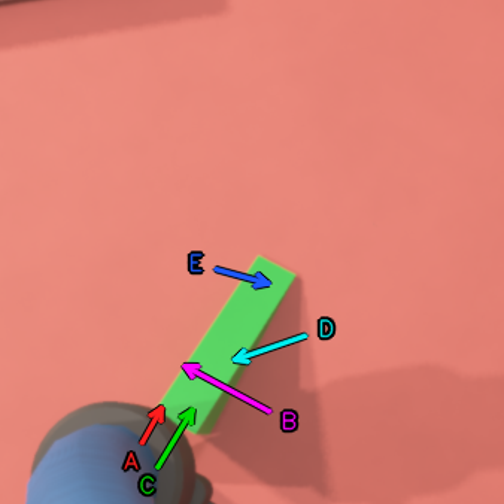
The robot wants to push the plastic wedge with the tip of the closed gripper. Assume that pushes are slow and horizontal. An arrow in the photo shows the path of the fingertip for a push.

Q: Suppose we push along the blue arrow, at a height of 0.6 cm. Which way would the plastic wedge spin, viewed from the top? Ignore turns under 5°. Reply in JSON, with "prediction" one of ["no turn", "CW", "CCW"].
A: {"prediction": "CW"}
